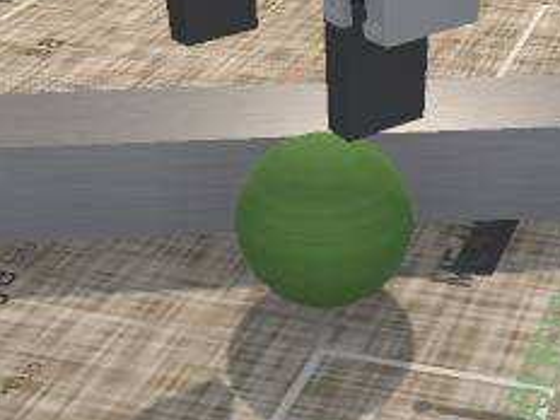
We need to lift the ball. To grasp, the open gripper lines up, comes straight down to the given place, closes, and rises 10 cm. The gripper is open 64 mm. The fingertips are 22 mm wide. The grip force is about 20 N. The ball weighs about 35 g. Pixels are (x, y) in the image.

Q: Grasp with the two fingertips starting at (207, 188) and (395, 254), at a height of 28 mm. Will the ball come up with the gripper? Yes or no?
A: Yes
